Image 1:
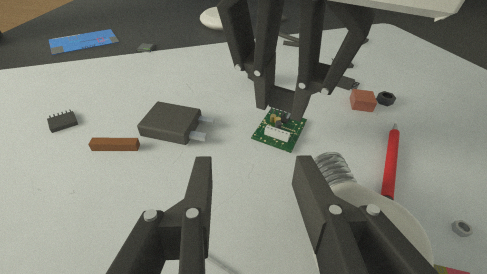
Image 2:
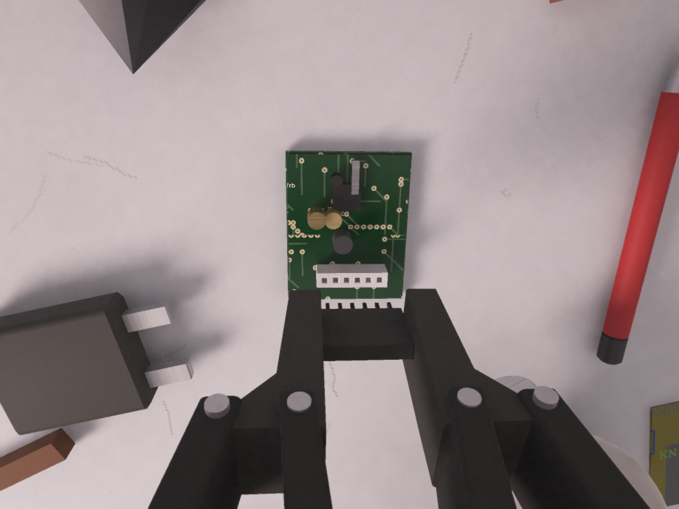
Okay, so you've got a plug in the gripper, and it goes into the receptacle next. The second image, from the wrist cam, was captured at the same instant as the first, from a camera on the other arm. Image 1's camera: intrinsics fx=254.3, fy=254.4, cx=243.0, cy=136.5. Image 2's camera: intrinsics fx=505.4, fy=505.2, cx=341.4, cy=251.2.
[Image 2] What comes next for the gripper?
It's lined up and straight, so push it straight in.
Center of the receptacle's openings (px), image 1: [277, 130]
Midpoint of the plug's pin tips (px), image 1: [280, 115]
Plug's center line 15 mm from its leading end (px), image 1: [282, 100]
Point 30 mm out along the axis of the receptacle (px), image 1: [282, 103]
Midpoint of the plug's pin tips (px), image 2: [358, 304]
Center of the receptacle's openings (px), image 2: [352, 280]
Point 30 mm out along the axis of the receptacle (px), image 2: [362, 326]
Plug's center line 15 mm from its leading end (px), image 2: [363, 330]
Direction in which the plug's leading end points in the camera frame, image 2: [-0.07, -0.35, 0.93]
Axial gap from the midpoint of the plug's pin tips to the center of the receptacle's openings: 17 mm
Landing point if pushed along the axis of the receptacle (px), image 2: [352, 279]
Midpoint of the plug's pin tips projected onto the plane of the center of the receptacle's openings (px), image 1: [277, 130]

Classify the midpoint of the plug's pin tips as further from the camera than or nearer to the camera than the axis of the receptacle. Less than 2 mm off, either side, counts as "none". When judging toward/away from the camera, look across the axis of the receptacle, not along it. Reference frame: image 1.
none
